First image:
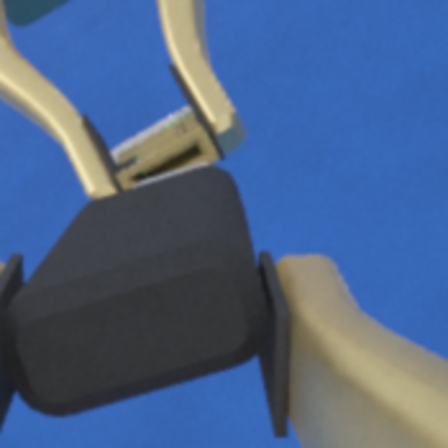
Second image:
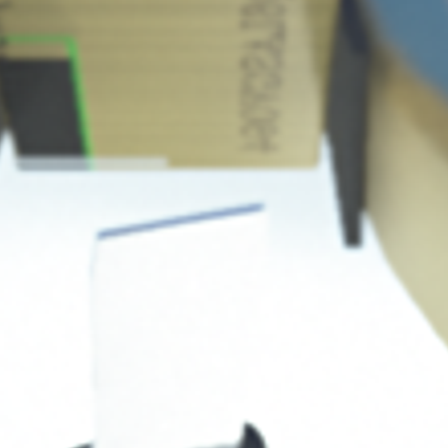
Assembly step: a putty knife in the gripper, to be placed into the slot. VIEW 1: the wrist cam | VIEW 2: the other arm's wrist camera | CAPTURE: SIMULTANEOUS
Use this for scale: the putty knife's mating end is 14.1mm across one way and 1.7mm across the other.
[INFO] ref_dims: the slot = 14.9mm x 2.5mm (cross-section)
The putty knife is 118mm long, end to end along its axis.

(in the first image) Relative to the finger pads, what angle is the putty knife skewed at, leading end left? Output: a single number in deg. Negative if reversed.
-1

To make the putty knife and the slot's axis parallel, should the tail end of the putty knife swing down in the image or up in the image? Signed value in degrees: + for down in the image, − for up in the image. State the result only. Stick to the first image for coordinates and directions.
1

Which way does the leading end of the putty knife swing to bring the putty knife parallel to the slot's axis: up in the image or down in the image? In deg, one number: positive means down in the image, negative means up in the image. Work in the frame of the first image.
-1

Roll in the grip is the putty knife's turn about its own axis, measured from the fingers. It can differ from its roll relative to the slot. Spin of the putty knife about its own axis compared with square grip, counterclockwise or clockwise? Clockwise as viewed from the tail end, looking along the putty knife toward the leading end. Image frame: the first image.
counterclockwise

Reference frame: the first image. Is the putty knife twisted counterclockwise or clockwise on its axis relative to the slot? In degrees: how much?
12 degrees clockwise

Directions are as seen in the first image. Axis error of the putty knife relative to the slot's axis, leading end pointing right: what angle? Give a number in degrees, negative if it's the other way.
4

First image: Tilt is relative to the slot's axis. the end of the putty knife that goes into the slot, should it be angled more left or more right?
left

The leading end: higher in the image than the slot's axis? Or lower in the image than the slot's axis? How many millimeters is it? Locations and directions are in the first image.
1 mm higher

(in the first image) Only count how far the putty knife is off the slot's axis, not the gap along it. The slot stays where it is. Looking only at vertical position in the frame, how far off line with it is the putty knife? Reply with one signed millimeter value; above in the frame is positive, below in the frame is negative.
+1 mm
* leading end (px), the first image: [172, 174]
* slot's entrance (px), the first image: [168, 167]
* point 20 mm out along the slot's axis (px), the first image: [172, 181]
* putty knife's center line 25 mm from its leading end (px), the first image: [168, 191]
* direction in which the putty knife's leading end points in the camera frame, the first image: [0.02, -0.25, 0.97]
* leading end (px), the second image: [181, 221]
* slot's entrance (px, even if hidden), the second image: [168, 121]
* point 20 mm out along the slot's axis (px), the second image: [175, 242]
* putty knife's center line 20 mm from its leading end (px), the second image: [173, 331]
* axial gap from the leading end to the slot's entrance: 15 mm
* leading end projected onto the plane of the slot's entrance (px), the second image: [176, 128]
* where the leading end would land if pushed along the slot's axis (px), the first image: [169, 164]

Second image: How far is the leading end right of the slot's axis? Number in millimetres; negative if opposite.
0
